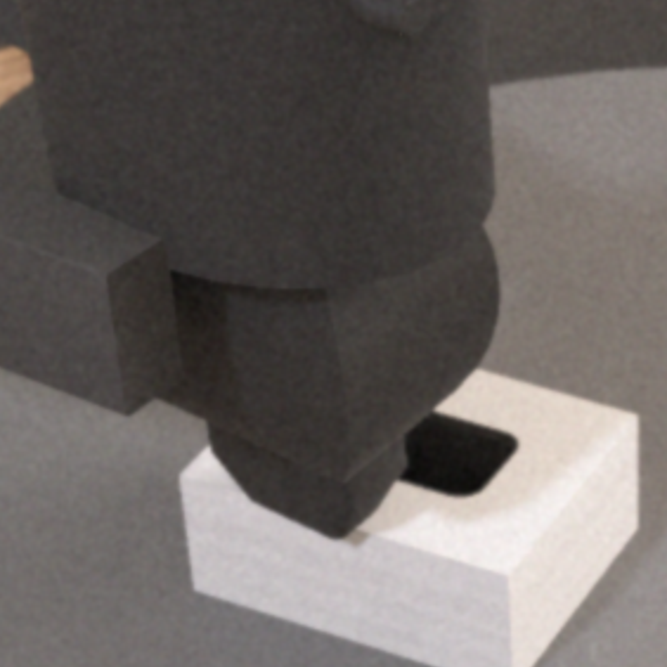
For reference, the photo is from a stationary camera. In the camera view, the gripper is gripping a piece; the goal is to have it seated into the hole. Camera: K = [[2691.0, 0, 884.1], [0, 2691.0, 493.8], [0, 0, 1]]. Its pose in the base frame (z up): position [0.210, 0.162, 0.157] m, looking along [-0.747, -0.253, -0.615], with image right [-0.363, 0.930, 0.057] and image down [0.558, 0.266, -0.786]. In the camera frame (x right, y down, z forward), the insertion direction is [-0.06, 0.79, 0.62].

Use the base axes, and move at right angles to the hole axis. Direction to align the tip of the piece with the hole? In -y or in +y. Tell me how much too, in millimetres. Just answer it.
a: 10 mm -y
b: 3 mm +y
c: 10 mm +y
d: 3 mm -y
b

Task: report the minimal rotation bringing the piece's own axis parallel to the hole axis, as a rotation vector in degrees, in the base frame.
[0, -2, 0]

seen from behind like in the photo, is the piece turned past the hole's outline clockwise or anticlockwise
clockwise

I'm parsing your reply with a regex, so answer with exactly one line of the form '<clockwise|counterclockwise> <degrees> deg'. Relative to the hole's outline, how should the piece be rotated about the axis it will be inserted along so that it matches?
counterclockwise 9.6 deg

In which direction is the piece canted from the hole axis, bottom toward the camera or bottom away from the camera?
away

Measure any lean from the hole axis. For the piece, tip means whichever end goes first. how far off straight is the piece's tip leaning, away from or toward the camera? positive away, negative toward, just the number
+2.0°

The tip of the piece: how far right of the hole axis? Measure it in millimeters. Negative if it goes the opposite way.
-8

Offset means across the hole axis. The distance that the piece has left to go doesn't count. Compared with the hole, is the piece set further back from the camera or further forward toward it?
Further forward

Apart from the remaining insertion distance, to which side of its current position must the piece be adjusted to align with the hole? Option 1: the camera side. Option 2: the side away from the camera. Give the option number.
2

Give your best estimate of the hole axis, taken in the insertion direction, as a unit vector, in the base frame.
[0.00, 0.00, -1.00]

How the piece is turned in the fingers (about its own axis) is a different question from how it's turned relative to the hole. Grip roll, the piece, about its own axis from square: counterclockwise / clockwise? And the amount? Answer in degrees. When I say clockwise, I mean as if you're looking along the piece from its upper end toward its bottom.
0.0°

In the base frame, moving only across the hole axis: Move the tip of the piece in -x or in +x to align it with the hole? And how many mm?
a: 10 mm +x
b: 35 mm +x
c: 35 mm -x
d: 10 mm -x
d

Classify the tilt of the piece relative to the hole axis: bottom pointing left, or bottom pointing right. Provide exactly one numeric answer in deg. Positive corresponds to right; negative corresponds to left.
1.3

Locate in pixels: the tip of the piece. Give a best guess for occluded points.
(313, 502)

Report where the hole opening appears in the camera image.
(413, 444)

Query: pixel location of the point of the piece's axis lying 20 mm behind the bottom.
(286, 287)

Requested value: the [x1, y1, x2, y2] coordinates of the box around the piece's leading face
[244, 462, 383, 543]

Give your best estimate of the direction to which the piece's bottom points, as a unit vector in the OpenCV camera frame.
[-0.04, 0.76, 0.65]

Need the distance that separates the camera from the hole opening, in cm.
21.4 cm

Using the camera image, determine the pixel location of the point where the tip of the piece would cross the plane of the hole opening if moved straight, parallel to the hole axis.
(314, 506)

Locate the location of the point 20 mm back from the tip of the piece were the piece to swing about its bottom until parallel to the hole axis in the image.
(293, 281)
